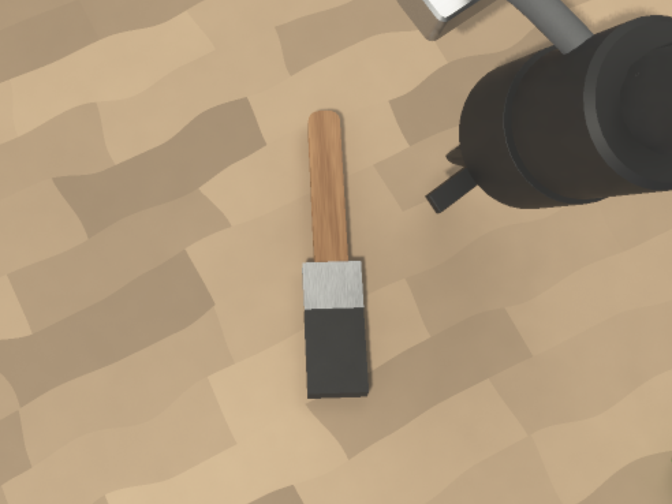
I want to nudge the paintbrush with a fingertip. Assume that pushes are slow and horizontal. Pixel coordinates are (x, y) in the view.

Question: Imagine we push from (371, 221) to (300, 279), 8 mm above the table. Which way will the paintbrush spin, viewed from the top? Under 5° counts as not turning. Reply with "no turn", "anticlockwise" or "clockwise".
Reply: anticlockwise
